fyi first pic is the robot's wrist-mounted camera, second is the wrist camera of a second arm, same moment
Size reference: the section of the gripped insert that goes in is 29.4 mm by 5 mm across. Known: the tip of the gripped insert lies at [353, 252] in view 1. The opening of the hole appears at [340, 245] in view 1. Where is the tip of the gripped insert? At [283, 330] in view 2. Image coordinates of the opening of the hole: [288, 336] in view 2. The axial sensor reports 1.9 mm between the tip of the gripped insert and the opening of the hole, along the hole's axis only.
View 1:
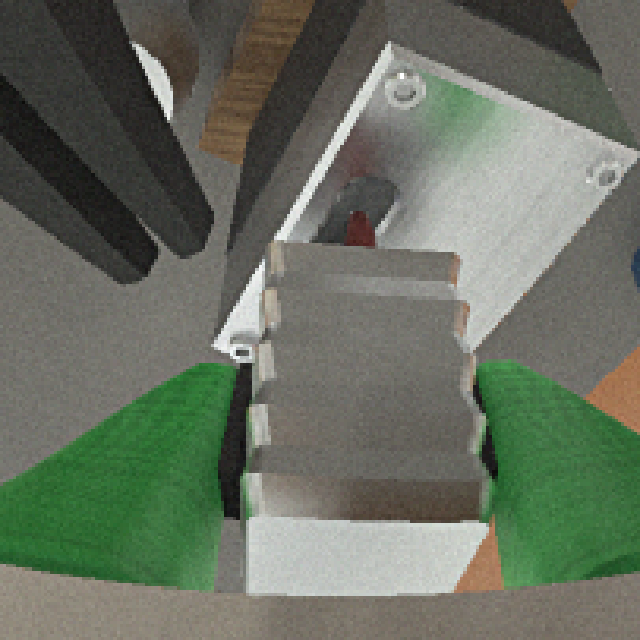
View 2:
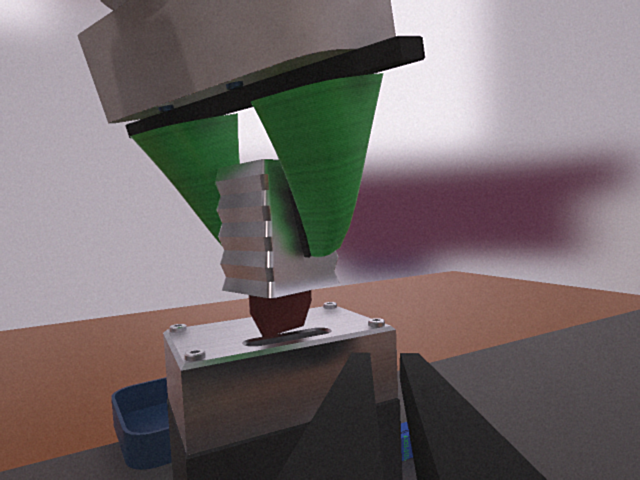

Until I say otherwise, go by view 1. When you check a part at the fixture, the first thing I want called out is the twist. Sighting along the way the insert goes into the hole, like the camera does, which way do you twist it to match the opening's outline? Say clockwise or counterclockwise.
clockwise
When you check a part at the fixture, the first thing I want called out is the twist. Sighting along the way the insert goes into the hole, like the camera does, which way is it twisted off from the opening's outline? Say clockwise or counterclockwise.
counterclockwise
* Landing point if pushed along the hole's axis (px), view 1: [353, 245]
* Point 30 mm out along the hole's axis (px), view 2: [284, 257]
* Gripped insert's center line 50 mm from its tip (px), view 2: [276, 198]
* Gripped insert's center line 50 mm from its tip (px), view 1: [355, 496]
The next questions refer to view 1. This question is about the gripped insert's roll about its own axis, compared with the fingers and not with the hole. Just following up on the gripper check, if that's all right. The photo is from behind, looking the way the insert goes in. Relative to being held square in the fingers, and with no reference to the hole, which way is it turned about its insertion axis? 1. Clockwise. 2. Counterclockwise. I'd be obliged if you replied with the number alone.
1
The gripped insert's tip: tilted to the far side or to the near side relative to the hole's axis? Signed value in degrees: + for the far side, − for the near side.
0
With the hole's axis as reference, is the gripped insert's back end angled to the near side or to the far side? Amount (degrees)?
0°
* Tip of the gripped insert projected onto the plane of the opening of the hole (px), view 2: [284, 335]
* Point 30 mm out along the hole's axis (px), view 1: [339, 374]
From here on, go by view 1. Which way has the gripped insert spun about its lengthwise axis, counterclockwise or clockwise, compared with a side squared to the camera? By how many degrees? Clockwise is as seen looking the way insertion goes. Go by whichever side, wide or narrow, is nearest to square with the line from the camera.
Clockwise, 7°
